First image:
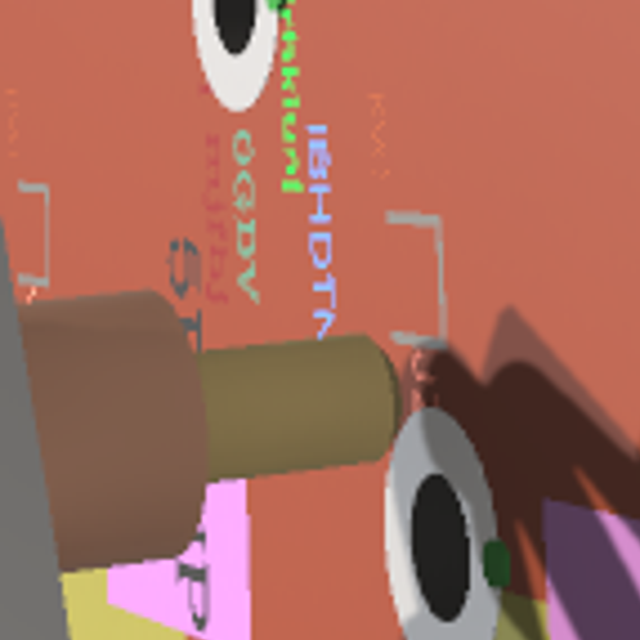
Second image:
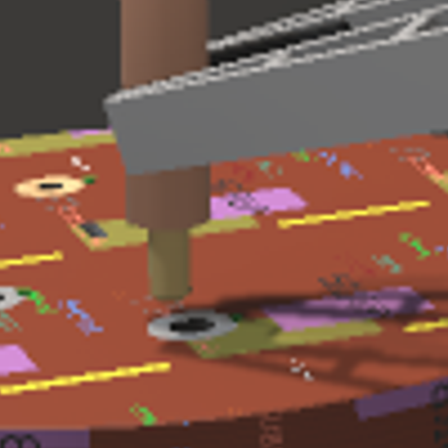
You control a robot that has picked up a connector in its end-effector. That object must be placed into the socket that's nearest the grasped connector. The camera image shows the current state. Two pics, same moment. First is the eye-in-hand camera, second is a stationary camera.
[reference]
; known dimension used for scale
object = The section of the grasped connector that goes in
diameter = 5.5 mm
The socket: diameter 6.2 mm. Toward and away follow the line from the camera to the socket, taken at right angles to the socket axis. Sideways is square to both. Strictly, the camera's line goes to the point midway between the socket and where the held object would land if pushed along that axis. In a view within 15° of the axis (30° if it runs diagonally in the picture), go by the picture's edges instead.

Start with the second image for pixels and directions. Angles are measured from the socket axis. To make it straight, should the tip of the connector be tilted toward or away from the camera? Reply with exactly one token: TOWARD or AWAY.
TOWARD
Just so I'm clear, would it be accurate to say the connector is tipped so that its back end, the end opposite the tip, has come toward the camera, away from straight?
Yes
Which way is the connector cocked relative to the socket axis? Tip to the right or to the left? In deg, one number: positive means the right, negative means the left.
-2
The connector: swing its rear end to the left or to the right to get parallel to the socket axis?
Left
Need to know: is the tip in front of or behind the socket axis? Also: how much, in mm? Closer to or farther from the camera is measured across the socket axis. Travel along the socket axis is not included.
Behind, 6.0 mm
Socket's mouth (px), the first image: (440, 547)
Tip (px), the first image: (382, 395)
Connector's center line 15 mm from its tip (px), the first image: (71, 432)
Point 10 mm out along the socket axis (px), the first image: (232, 565)
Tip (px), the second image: (170, 297)
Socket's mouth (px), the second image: (192, 326)
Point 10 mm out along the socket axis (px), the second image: (187, 251)
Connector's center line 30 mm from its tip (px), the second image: (165, 76)
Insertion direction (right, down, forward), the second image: [0.05, 0.96, 0.26]
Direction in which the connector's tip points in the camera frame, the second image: [0.01, 0.96, 0.29]
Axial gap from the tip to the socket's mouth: 2.1 mm
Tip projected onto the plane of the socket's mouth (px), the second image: (171, 313)
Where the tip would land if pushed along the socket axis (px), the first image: (426, 392)
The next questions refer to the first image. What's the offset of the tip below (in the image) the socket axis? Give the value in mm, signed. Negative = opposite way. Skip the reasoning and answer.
-6.5
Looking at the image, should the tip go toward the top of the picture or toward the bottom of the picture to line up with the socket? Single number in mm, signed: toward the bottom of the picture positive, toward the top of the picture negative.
+6.5
